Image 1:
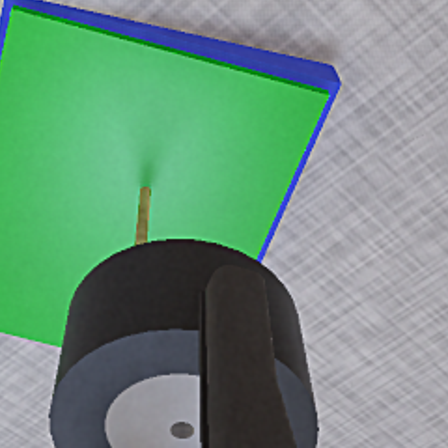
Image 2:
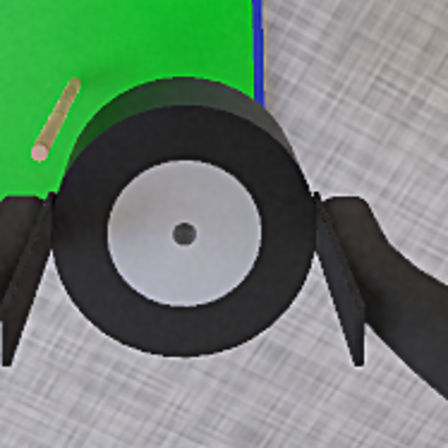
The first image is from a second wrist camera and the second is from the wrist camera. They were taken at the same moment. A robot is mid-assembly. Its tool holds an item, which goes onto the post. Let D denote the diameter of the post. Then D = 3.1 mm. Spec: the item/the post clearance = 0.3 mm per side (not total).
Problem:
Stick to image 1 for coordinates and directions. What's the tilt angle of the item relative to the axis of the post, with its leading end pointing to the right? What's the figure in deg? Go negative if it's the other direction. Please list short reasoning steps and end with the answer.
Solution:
Leading end at (182, 327)
10 mm back along its center line: (182, 377)
If it were straight, that would be at (181, 377)
The difference has a component of 0.5 px to the right
At about 6.07 px/mm, that's 0.5 / 6.07 = 0.1 mm
Its tail end leans asin(0.1 / 10) = 1° that way, so its leading end points to the left
Answer: -1

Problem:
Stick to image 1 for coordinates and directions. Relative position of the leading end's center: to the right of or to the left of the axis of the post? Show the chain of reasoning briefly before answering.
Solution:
Leading end at (182, 327), post at (130, 363)
Gap along the axis ≈ 12.4 mm
Pushed straight on, it lands at (183, 274)
Its miss has a component of 47.9 px to the right
Scale that way ≈ 4.96 px/mm
Offset = 47.9 / 4.96 = 9.7 mm
Answer: right

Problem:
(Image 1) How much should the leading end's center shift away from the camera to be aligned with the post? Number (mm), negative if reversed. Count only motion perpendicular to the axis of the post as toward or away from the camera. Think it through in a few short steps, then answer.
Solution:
Image 1: leading end at (182, 327), post at (130, 363)
Image 2: leading end at (182, 189), post at (39, 153)
Let g be the gap along the axis, d the offset away from image 1's camera, and s the offset to the right in image 1
s ≈ 9.7 mm
In image 1 it looks -6.5 mm out along the axis: 0.78 g + 0.63 d - 0.02 s = -6.5
In image 2 it looks 25.2 mm across the axis (right is positive): -0.74 d + 0.68 s = 25.2
Solving: g = 12.2 mm, d = -25.1 mm
Answer: 25.1
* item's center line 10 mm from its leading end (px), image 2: (183, 211)
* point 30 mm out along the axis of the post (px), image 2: (7, 213)
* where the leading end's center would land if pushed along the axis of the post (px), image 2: (182, 166)

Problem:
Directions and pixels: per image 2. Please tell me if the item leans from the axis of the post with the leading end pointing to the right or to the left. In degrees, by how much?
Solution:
1 deg left
